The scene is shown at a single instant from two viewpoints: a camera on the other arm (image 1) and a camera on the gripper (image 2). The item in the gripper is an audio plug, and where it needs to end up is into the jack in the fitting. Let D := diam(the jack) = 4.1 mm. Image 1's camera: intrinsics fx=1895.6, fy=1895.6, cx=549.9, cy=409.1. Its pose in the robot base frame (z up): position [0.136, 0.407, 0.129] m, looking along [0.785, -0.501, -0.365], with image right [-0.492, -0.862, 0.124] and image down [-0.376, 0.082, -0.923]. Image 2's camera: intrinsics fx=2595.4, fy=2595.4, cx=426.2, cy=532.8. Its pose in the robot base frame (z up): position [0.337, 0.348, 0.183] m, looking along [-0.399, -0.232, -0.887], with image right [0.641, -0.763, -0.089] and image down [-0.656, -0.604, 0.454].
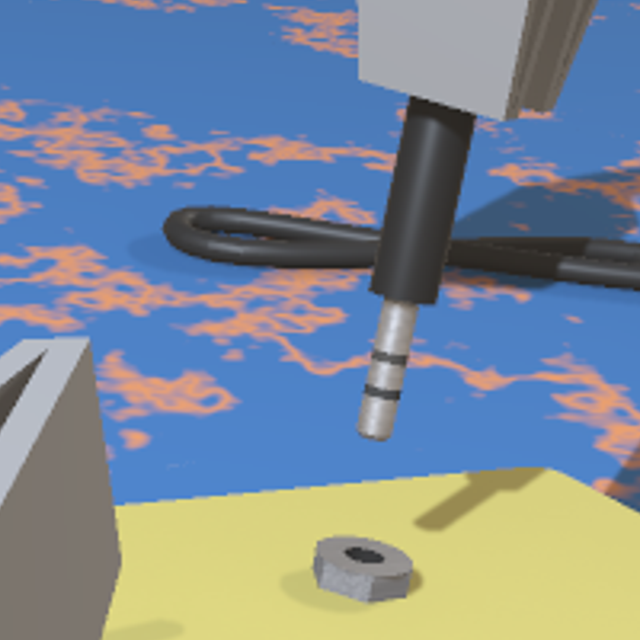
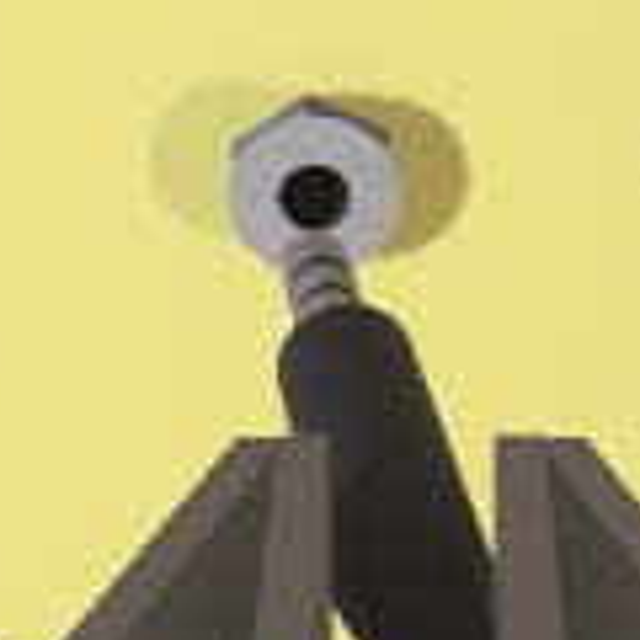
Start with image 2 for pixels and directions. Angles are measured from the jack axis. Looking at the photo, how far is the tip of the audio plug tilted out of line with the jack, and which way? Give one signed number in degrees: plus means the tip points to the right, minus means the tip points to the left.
-7°

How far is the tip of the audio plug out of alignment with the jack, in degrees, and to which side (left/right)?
7 degrees, left

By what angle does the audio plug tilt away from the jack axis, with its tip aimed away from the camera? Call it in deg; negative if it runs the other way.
3

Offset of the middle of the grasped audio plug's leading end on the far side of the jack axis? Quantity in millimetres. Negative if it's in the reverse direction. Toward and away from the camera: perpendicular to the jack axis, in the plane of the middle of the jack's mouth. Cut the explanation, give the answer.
-2

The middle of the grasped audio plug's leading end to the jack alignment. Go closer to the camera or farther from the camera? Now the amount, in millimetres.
Farther, 2 mm
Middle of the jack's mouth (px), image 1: [364, 556]
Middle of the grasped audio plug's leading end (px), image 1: [372, 437]
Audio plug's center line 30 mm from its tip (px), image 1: [437, 133]
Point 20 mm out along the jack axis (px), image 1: [405, 364]
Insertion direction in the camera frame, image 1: [-0.22, 0.94, 0.27]
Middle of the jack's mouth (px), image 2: [314, 197]
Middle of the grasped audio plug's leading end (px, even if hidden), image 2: [312, 258]
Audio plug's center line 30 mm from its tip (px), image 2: [395, 524]
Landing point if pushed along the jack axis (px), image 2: [312, 169]
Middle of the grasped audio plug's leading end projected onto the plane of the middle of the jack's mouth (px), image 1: [349, 550]

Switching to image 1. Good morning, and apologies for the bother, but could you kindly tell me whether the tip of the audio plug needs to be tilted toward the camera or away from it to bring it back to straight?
Away

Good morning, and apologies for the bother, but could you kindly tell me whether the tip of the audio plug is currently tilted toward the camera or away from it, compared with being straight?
Toward
